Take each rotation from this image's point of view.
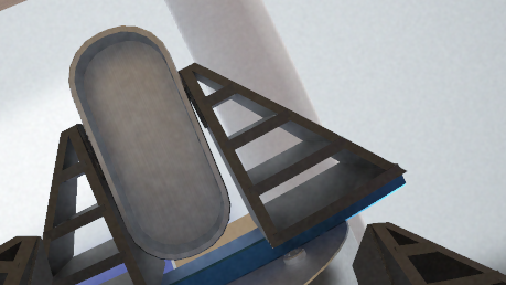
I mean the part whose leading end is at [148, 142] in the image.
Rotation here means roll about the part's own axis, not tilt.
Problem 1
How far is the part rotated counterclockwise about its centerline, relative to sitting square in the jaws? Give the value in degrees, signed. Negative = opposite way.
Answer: -4
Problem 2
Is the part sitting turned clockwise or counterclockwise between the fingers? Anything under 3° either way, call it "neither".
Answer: Clockwise
